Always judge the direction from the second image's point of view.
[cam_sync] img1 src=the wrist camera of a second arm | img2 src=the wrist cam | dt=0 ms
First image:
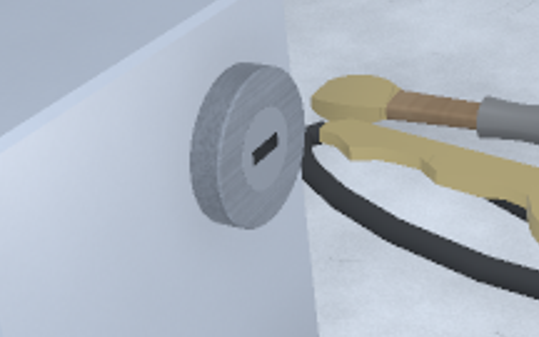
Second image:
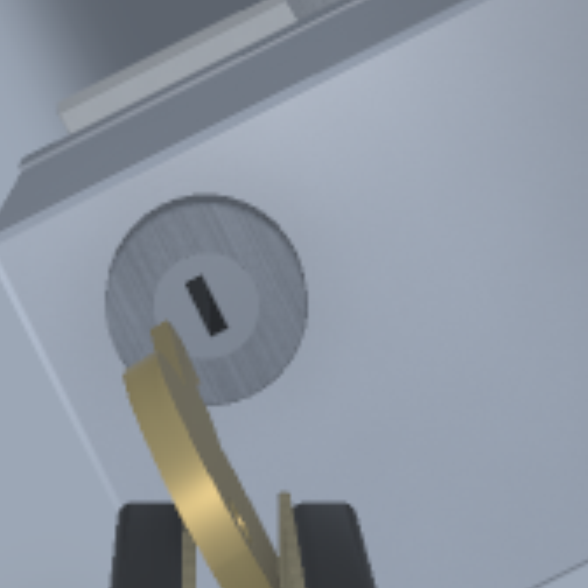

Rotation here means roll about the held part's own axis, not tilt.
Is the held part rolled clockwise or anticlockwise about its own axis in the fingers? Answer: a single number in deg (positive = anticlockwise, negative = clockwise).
30
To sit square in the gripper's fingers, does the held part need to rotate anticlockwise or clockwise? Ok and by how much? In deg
30 deg clockwise
